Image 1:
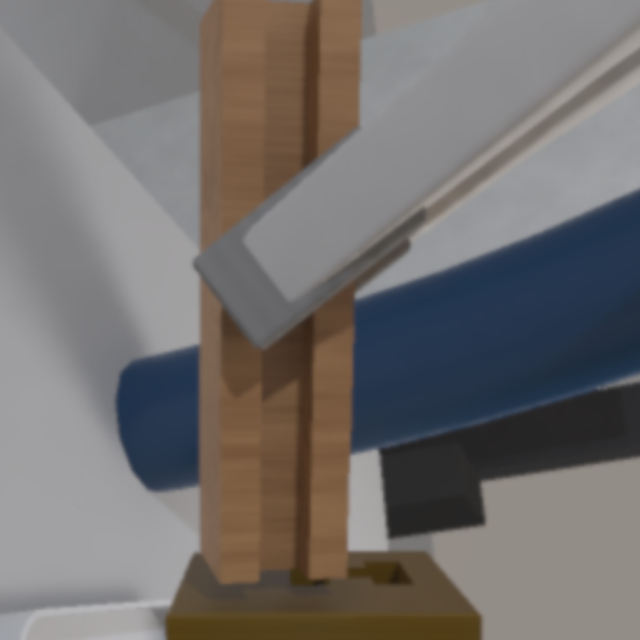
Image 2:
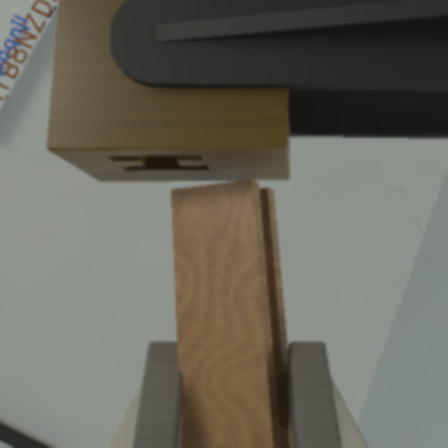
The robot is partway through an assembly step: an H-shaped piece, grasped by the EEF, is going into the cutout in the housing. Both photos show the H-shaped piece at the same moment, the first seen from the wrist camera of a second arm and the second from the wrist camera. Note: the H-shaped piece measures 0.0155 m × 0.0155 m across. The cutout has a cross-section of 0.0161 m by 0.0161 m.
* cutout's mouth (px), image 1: (347, 572)
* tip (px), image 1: (269, 563)
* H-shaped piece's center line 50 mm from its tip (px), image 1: (275, 151)
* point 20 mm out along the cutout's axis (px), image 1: (348, 426)
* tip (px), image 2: (224, 189)
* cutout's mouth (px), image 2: (160, 163)
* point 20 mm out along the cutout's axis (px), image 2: (156, 280)
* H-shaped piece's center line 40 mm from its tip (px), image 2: (239, 425)
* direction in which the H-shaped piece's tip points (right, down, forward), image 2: [-0.07, -0.93, 0.36]
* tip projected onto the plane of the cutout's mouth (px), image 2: (224, 171)
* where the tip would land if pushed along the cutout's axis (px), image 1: (270, 589)
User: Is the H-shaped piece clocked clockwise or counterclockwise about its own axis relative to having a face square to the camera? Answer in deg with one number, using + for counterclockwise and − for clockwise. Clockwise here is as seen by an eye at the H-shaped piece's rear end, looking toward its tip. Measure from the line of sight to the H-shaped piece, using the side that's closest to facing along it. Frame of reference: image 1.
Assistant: +13
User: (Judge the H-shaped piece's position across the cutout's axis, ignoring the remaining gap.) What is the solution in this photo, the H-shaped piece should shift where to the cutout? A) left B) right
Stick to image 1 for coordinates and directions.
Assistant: B
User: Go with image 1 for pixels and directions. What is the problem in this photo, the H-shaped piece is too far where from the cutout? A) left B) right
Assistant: A
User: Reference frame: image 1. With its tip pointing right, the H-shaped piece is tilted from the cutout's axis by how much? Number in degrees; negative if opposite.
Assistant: -1
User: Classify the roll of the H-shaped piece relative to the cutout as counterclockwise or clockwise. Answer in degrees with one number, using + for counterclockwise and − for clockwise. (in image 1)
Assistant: +13
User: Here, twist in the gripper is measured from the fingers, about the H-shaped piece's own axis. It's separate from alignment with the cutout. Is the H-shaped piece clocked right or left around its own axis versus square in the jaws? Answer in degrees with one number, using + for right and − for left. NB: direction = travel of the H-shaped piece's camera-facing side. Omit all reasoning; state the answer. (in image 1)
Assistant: +17
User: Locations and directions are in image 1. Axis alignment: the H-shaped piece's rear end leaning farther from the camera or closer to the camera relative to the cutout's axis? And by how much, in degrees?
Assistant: closer, 4°
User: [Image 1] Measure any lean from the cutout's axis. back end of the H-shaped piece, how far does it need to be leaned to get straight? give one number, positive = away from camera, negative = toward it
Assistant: +4°
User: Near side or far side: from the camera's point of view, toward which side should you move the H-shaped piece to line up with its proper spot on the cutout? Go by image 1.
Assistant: Far side
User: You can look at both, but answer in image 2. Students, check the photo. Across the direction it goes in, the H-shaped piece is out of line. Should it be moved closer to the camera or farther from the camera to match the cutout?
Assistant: Closer
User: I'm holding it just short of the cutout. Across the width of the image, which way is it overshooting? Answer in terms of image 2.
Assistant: To the right.
